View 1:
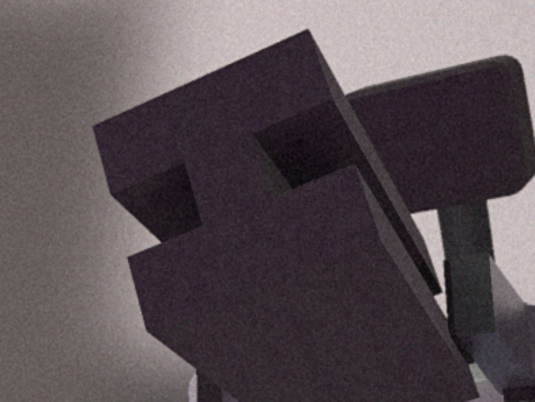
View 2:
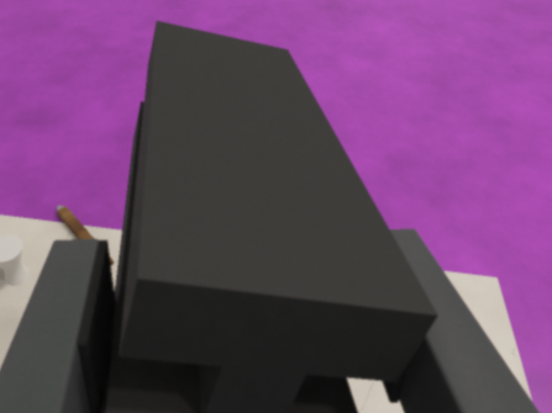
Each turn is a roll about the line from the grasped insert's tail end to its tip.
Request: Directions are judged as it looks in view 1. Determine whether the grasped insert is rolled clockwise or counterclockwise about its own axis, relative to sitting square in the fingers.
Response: Counterclockwise
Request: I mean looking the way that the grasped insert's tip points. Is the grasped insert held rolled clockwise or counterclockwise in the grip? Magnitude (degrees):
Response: Clockwise, 14°
